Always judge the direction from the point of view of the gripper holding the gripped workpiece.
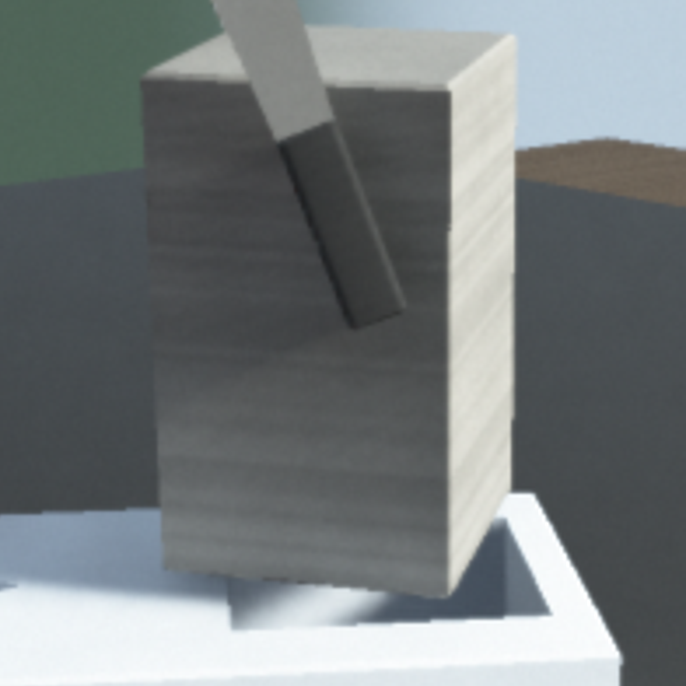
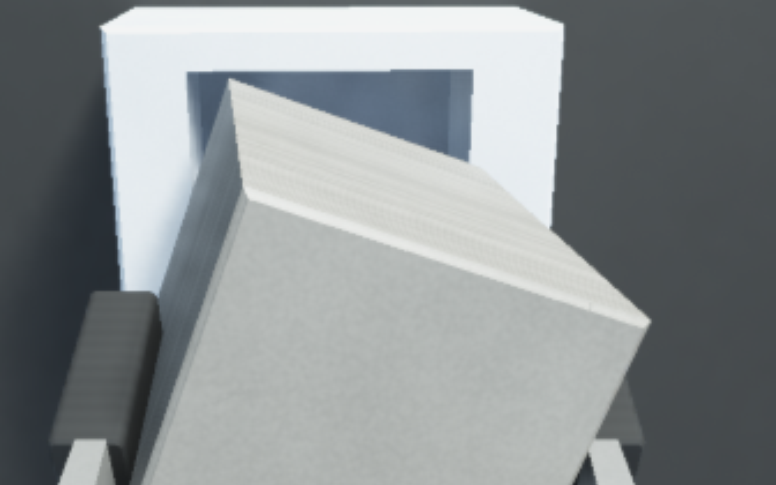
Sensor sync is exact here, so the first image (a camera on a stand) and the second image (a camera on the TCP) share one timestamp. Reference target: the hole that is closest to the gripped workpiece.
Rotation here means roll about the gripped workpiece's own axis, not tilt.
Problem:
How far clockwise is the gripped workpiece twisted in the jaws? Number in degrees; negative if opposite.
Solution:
20
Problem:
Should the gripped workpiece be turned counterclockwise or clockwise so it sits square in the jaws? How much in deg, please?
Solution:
20° counterclockwise
